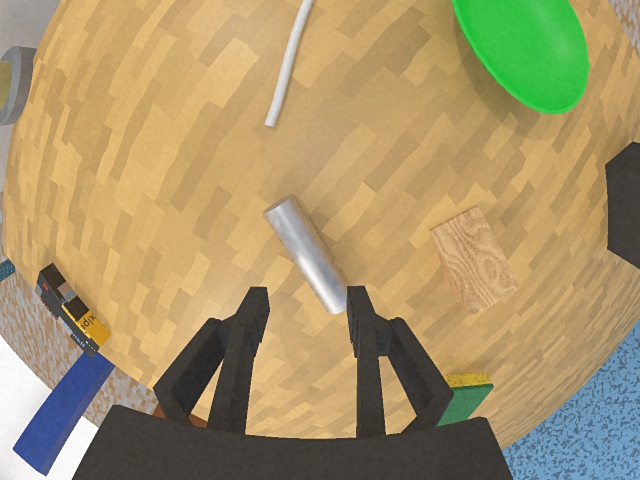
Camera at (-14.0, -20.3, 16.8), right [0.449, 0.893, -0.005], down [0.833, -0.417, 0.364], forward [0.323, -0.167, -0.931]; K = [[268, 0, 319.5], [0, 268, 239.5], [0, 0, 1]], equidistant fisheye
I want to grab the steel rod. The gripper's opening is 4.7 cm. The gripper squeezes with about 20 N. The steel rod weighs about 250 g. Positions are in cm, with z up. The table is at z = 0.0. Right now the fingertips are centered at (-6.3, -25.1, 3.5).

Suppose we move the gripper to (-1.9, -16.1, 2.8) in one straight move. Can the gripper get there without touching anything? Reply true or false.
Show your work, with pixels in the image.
Path of the gripper's tip: (307, 299) to (457, 287)
Height above the table: 3.5 cm to 2.8 cm
After 6.7 cm, a finger hits the wedge at (459, 290).
Answer: false
